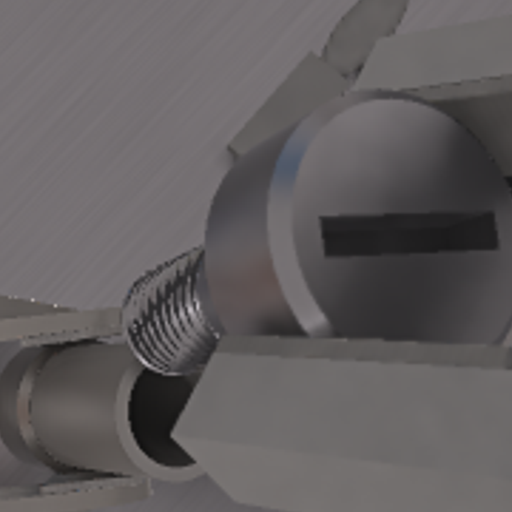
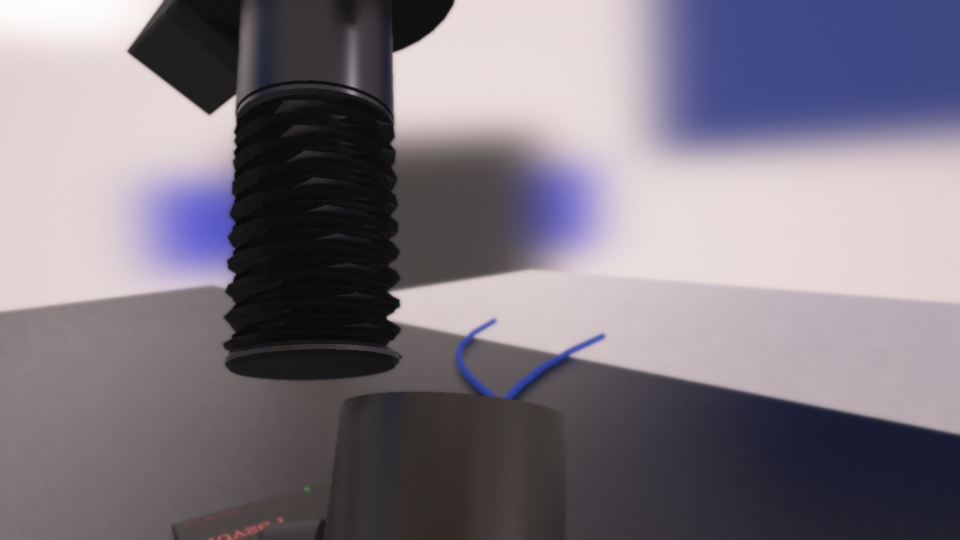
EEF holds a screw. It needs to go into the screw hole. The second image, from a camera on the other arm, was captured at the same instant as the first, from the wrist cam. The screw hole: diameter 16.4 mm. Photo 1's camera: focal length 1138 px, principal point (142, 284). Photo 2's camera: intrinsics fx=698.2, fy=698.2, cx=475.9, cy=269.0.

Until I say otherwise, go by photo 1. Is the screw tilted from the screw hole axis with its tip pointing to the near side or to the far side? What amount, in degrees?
far side, 6 degrees

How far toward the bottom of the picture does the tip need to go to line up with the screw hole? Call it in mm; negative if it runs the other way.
+12.7

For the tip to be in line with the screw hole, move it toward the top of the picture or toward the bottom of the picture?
down

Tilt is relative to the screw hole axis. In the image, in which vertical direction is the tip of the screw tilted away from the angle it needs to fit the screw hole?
Down

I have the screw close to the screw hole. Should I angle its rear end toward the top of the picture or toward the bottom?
Bottom

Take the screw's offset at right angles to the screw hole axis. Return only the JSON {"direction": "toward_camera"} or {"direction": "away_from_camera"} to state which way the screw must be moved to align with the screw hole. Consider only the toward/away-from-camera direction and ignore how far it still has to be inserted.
{"direction": "away_from_camera"}

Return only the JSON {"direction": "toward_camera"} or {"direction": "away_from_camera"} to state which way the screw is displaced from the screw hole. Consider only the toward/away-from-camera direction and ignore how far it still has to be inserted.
{"direction": "toward_camera"}
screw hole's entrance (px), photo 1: (177, 410)
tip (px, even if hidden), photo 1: (170, 321)
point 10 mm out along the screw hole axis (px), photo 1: (215, 412)
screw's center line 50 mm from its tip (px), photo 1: (374, 247)
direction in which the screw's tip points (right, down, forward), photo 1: [-0.39, 0.18, 0.90]
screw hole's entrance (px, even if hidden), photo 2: (454, 415)
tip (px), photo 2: (314, 369)
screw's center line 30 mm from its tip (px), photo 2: (317, 77)
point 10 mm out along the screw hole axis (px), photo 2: (461, 310)
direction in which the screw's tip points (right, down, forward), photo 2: [0.06, 0.96, -0.28]
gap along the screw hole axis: 3.1 mm
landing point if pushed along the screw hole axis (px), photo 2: (309, 403)
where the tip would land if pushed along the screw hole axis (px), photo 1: (159, 322)

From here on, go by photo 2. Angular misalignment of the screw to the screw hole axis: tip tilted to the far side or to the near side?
far side

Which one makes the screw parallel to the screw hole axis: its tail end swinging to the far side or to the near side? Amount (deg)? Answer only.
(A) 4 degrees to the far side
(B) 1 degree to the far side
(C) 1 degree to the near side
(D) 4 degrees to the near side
A
